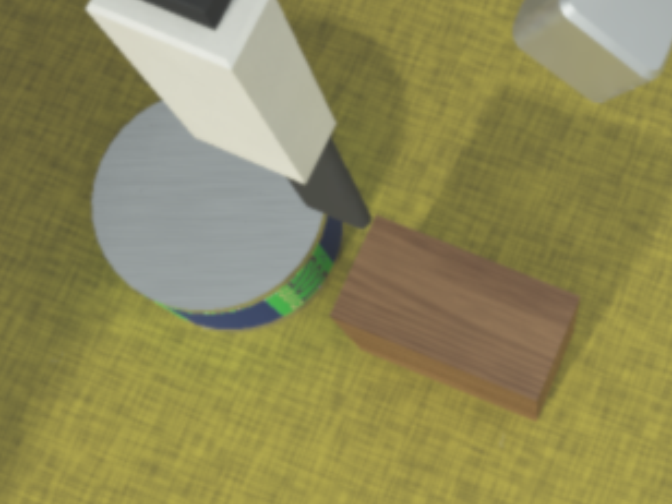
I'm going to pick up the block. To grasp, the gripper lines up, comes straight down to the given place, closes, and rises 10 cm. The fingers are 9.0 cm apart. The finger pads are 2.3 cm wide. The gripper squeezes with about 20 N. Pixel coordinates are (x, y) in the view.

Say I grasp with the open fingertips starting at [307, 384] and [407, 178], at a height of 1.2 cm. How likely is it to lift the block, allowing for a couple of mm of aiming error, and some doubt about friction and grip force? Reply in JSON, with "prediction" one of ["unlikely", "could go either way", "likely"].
{"prediction": "could go either way"}
